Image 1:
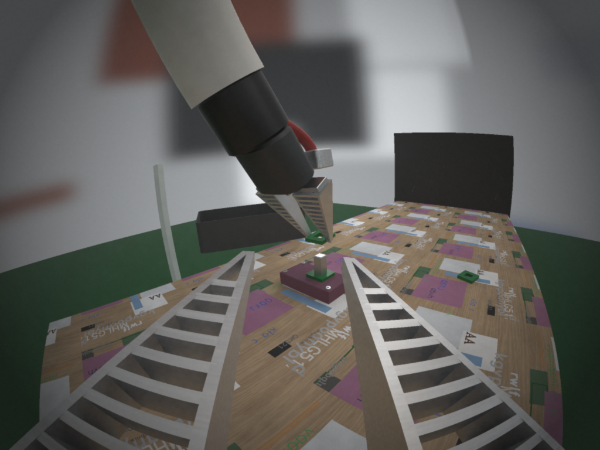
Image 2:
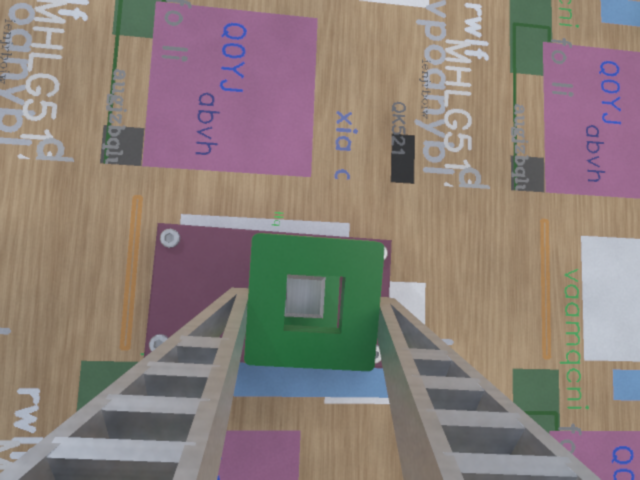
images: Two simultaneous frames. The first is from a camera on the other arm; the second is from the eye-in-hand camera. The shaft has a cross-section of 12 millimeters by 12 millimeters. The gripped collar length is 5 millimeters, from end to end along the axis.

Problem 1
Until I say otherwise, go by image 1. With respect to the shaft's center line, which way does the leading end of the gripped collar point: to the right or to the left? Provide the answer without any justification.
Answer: Right
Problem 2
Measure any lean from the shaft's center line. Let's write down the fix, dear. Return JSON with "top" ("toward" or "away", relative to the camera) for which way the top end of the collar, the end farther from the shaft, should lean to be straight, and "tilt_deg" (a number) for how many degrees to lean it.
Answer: {"top": "away", "tilt_deg": 5}
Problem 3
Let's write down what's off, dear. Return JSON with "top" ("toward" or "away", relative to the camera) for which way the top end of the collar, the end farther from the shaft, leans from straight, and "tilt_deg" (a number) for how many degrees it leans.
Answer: {"top": "toward", "tilt_deg": 5}
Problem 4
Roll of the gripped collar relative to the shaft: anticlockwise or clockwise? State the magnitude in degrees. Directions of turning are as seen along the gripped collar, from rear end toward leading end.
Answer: 0 deg
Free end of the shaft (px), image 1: (320, 255)
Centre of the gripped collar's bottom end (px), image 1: (320, 238)
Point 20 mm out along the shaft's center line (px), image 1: (319, 240)
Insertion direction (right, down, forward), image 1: [0.05, 0.97, 0.25]
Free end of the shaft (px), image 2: (304, 296)
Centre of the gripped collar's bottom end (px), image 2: (313, 299)
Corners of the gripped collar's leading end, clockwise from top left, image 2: (254, 232), (380, 241), (369, 363), (246, 357)
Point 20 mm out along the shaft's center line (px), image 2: (309, 300)
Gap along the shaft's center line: 22.5 mm
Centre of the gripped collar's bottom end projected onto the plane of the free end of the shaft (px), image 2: (306, 294)
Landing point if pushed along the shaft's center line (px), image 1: (320, 255)
